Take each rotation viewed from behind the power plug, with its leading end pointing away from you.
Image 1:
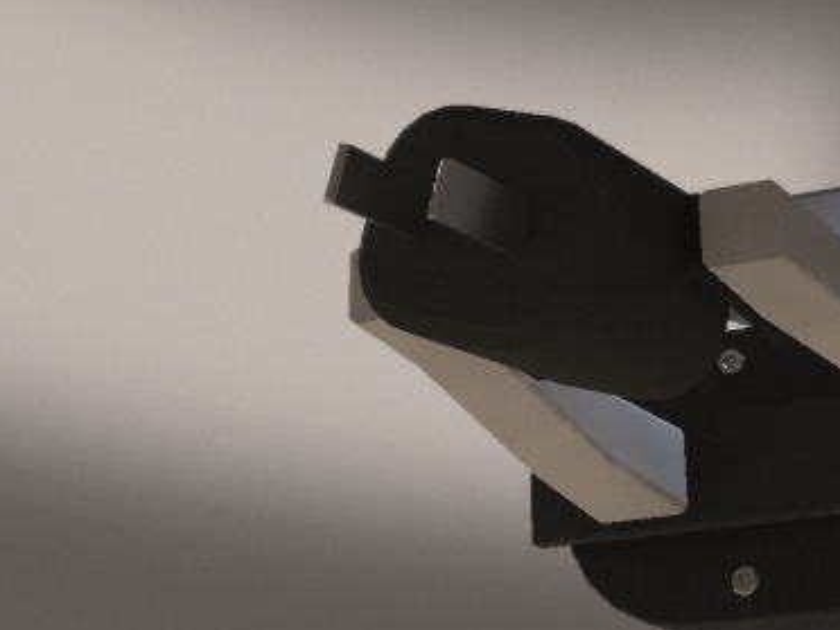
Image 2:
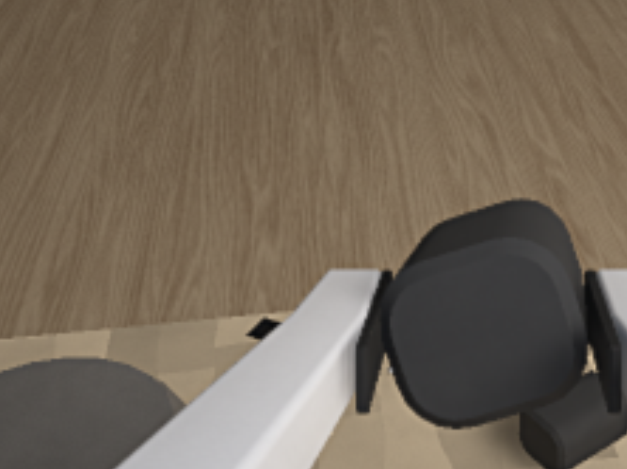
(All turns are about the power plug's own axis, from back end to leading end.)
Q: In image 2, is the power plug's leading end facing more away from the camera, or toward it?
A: away
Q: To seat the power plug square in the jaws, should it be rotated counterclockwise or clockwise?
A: clockwise
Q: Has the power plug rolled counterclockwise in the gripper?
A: yes
